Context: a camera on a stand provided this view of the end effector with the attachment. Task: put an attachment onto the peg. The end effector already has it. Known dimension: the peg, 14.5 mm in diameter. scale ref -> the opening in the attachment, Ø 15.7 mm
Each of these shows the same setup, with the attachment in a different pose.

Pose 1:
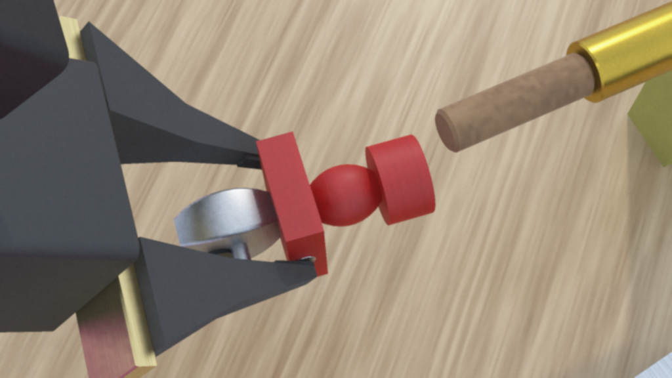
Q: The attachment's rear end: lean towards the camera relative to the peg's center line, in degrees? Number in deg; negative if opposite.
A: -6.8
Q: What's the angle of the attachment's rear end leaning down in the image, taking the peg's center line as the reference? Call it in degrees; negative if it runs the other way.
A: -7.5
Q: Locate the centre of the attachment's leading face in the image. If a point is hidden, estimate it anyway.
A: (422, 173)
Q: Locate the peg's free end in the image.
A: (444, 132)
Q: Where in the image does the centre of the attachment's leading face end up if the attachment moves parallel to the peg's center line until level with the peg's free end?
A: (456, 158)
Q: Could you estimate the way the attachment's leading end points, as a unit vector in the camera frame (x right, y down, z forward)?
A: [0.96, -0.27, 0.09]

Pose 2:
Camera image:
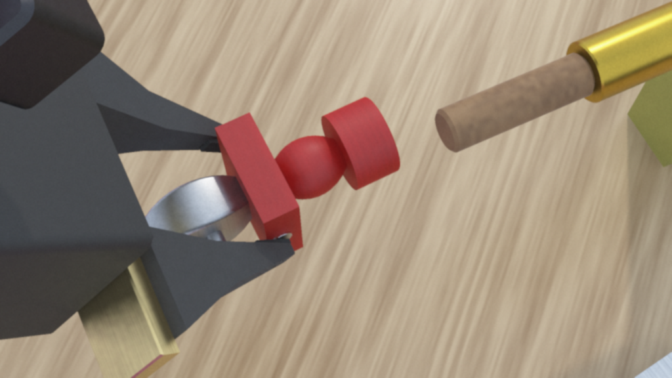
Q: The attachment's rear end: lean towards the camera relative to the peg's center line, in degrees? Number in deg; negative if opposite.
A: -2.8
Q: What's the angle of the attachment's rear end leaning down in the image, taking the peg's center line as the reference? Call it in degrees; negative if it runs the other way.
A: 2.1
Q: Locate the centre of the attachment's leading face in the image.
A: (381, 133)
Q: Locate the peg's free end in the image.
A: (444, 132)
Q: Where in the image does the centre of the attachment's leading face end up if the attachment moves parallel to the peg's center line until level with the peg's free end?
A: (432, 112)
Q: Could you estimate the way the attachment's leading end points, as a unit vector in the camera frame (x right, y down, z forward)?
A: [0.89, -0.42, 0.17]

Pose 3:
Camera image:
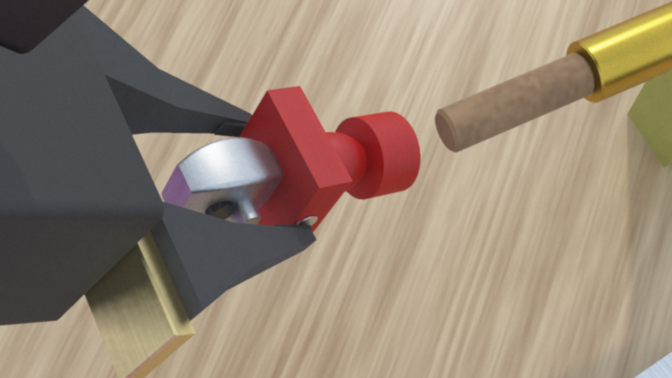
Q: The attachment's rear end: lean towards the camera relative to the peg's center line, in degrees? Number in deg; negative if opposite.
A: 24.0
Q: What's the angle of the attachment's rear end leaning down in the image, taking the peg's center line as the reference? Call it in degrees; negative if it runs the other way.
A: -9.4
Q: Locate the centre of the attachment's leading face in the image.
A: (394, 151)
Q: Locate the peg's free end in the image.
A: (444, 132)
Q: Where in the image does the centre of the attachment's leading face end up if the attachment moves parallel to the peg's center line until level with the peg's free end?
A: (441, 131)
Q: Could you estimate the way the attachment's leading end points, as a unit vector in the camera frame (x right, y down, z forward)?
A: [0.79, -0.17, 0.59]

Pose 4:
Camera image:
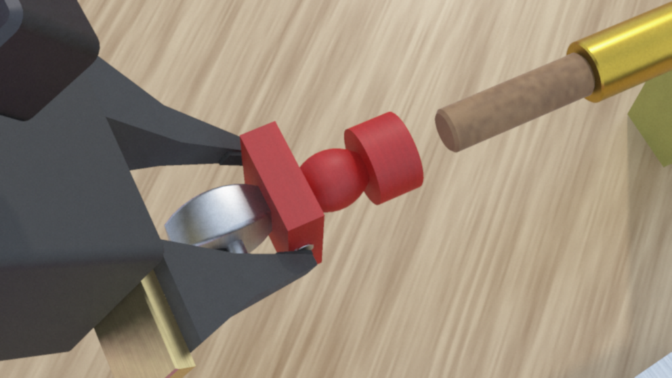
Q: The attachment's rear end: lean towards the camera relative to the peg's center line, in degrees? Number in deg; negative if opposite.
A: 0.0
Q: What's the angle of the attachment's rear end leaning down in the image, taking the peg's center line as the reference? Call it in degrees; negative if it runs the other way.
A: 0.0
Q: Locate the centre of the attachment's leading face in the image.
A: (404, 149)
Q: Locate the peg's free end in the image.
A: (444, 132)
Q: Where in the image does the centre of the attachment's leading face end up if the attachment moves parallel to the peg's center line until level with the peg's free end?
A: (444, 132)
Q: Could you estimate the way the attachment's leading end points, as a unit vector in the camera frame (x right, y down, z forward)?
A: [0.90, -0.38, 0.21]
